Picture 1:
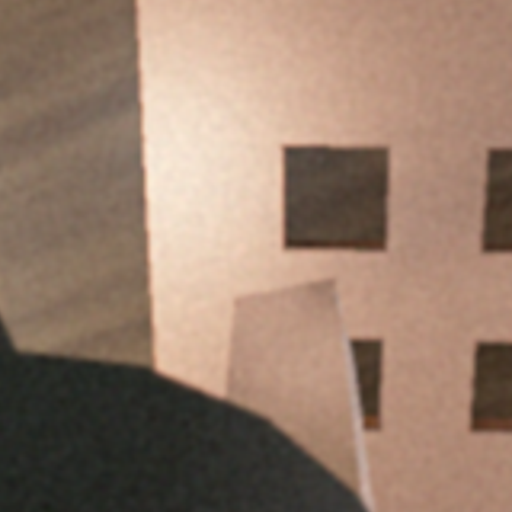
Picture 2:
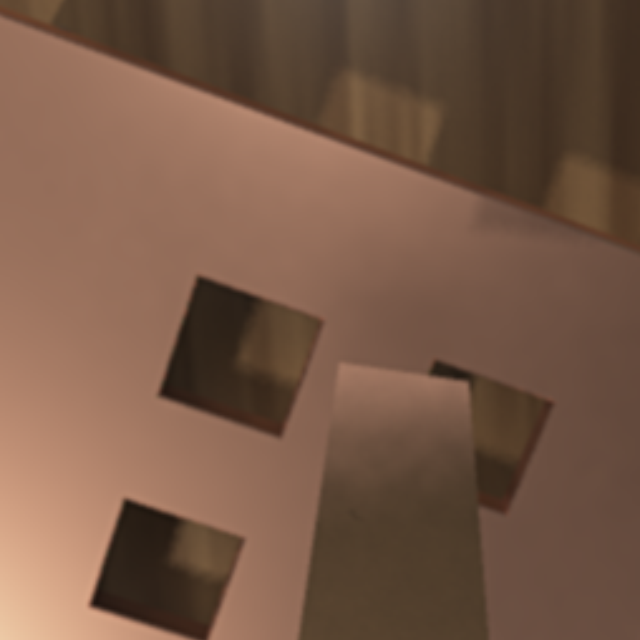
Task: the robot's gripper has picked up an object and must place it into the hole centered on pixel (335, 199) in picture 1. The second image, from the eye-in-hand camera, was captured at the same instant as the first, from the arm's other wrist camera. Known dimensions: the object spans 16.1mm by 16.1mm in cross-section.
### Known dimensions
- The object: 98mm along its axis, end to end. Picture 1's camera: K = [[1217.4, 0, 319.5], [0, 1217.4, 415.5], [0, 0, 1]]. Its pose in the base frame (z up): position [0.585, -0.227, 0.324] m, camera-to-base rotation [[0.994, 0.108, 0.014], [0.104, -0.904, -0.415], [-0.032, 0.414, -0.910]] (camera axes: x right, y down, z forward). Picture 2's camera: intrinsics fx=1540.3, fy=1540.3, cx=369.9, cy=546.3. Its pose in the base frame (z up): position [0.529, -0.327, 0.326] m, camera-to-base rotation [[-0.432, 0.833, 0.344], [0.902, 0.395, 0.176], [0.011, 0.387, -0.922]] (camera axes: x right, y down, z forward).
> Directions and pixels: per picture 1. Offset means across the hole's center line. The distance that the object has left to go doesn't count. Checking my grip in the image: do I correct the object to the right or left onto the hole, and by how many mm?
Right, 4.1 mm
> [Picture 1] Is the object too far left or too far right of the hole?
left
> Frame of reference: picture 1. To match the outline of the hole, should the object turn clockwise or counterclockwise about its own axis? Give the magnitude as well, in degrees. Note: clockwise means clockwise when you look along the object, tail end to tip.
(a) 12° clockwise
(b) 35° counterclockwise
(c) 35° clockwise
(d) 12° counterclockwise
a
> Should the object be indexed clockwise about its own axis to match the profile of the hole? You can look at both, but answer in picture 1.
Yes
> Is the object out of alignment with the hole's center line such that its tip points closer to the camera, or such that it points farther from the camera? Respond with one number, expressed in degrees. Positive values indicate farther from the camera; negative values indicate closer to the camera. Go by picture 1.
-1
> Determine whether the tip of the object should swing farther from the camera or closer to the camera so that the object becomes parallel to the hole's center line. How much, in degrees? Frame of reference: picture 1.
Farther, 1°
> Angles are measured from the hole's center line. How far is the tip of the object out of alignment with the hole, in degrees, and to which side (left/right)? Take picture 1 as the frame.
4 degrees, left
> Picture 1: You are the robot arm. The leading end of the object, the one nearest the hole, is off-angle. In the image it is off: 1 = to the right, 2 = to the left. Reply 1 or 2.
2
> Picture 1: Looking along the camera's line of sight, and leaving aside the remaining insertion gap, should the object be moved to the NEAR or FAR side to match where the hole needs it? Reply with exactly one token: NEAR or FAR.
NEAR
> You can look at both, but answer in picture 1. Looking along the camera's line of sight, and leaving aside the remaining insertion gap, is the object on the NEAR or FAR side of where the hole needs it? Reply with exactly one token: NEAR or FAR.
FAR
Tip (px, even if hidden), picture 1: (295, 331)
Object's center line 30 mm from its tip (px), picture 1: (297, 413)
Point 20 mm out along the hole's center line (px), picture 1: (332, 230)
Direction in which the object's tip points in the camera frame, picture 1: [-0.03, -0.43, 0.90]
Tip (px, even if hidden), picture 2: (394, 430)
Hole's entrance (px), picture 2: (471, 439)
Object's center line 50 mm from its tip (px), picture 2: (385, 619)
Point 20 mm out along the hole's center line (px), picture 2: (482, 488)
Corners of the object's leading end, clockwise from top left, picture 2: (345, 368), (460, 385), (441, 489), (330, 473)
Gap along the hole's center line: 26.8 mm
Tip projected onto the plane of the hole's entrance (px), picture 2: (389, 370)
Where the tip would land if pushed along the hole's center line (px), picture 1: (302, 279)
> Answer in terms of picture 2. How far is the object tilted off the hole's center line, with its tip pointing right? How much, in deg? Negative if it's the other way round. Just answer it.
+3
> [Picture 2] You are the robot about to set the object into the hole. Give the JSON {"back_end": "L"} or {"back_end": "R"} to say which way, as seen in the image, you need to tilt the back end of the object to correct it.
{"back_end": "R"}
